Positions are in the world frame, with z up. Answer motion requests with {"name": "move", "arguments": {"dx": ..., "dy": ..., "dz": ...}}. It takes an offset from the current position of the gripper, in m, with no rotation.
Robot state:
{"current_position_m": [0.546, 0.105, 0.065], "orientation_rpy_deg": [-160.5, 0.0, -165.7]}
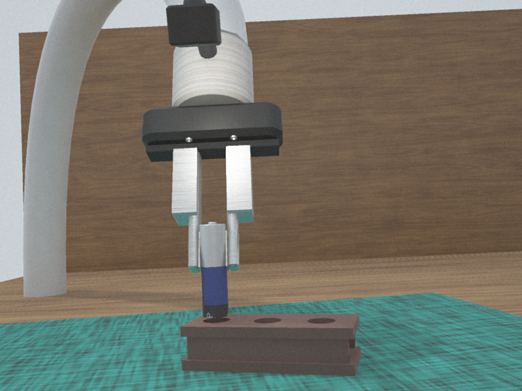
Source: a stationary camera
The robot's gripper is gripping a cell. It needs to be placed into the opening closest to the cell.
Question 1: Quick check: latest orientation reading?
[-160.5, 0.0, -165.7]
